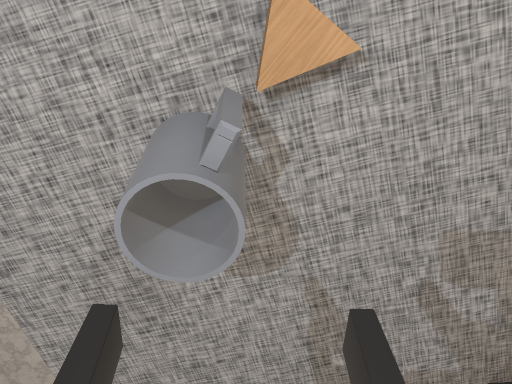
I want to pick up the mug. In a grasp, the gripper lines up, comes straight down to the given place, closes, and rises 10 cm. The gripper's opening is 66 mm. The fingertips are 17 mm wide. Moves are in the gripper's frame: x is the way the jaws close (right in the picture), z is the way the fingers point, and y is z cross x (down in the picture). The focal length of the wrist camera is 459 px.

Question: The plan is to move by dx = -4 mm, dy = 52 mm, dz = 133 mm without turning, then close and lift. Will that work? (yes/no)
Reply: yes

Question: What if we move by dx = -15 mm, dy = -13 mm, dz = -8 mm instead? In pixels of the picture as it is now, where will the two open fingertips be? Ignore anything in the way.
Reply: [50, 312] and [303, 316]
